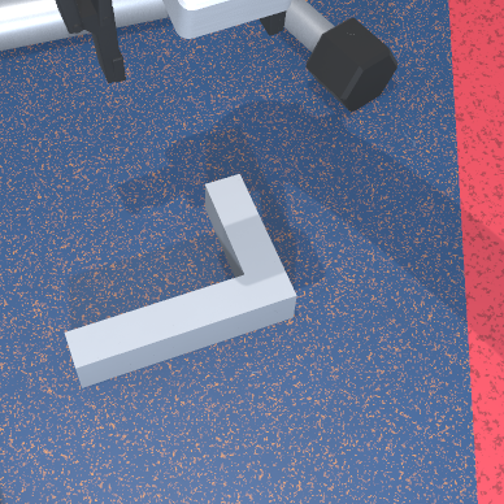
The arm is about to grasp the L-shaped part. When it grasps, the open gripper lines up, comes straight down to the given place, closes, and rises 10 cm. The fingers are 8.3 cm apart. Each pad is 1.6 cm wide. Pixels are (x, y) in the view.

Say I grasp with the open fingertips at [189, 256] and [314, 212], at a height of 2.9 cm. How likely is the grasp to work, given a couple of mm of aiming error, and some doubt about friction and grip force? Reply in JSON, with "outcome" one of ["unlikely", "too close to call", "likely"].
{"outcome": "too close to call"}
